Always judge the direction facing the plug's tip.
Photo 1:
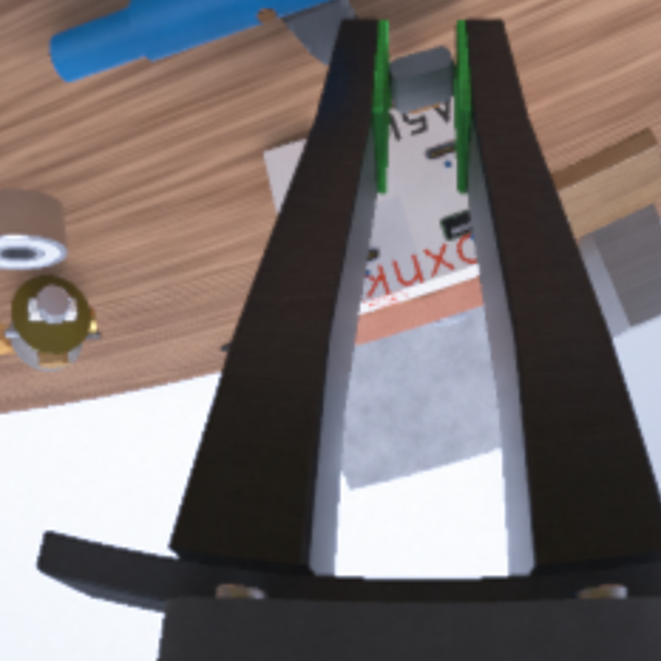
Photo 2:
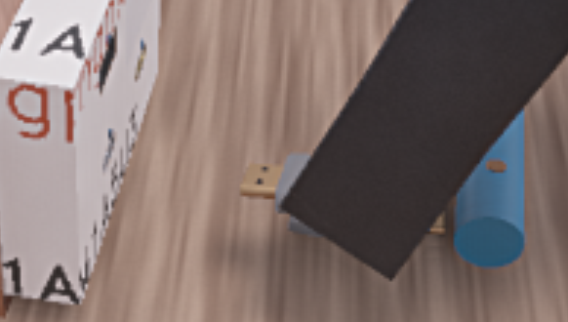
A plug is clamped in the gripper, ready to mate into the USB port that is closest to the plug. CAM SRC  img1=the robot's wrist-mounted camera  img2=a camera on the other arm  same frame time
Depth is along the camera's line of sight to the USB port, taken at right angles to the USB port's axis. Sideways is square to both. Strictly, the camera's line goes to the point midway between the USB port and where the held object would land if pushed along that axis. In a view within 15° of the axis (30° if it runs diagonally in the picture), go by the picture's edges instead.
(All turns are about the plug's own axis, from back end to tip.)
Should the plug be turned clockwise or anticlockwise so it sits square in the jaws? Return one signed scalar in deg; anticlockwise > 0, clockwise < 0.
16.2
